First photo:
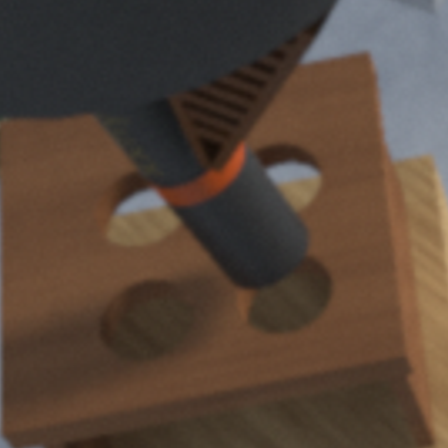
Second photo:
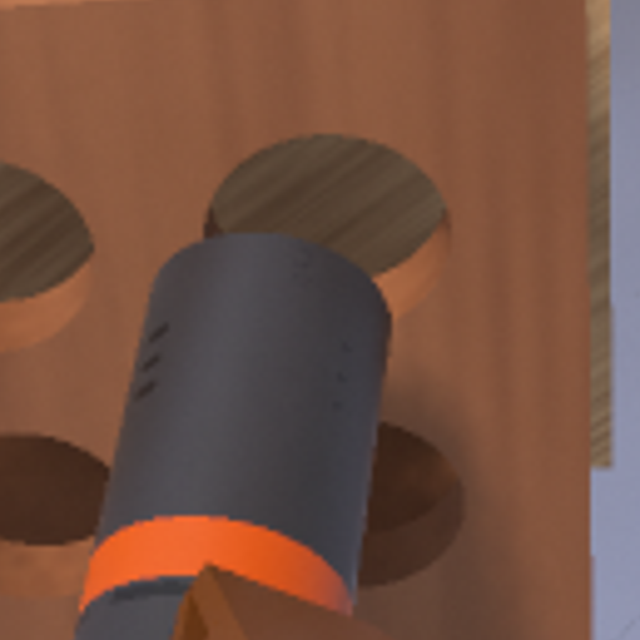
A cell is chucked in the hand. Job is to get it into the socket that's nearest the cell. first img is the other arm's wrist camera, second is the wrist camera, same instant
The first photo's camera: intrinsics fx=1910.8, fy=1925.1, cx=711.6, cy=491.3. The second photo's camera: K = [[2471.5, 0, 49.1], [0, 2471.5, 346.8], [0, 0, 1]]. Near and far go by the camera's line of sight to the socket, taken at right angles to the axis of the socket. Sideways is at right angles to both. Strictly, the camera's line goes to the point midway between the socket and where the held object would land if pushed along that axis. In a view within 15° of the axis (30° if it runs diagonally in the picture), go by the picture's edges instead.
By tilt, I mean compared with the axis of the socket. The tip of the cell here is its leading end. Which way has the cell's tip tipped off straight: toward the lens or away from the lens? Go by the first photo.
Toward the lens, by 11°.
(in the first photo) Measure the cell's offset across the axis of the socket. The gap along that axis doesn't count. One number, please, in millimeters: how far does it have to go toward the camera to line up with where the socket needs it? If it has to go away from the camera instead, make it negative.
+3 mm
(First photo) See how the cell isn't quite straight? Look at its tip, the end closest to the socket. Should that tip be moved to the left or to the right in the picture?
Left
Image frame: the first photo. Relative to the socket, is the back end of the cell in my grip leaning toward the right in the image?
No
